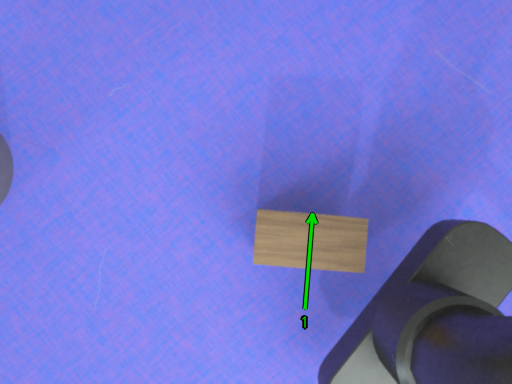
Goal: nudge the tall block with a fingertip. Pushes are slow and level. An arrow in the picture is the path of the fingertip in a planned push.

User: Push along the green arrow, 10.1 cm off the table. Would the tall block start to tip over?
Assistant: Yes.
